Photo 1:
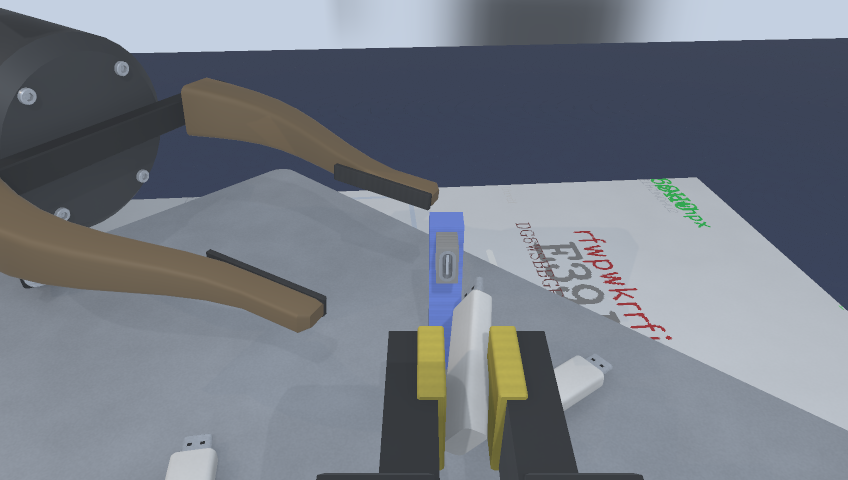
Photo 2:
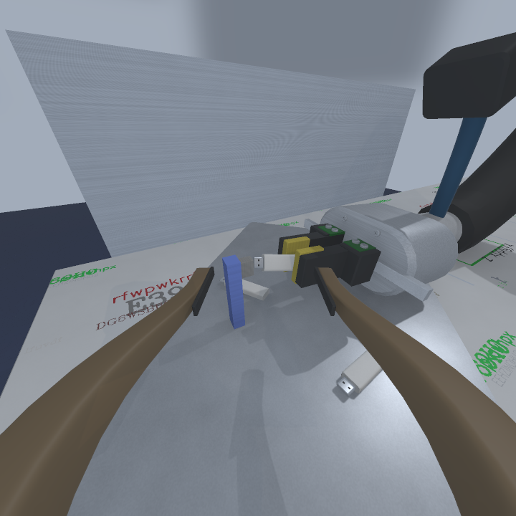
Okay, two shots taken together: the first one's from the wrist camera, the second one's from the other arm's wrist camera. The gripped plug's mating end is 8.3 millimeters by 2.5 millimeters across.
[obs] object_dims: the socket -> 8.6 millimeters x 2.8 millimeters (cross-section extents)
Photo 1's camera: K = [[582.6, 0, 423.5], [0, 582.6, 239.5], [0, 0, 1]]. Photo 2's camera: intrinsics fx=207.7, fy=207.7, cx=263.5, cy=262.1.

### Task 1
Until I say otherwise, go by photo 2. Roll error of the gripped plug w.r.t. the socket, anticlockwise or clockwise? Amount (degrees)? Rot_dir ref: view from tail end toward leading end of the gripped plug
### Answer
Clockwise, 30°

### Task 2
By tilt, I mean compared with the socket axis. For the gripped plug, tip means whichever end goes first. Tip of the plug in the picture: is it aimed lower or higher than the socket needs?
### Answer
higher

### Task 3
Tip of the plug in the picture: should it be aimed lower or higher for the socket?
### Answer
lower

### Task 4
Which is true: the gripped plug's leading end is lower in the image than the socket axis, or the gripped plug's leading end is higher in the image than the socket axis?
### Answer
Higher

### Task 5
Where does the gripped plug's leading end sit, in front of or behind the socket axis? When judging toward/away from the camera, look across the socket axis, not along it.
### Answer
Behind

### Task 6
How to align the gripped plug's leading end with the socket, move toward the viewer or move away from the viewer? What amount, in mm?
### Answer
Toward, 8.0 mm

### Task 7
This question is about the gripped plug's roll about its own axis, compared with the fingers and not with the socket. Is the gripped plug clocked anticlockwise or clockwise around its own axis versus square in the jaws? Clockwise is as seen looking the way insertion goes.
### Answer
Clockwise
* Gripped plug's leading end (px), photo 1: [473, 284]
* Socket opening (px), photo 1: [447, 266]
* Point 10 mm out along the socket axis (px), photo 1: [448, 287]
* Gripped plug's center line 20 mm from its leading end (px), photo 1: [469, 341]
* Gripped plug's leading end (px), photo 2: [253, 262]
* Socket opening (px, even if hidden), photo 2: [251, 265]
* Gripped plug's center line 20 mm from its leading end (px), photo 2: [278, 262]
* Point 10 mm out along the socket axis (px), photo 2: [265, 262]
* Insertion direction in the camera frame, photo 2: [-0.90, 0.23, -0.36]
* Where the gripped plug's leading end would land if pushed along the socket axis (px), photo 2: [247, 264]
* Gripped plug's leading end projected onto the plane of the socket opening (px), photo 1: [472, 275]
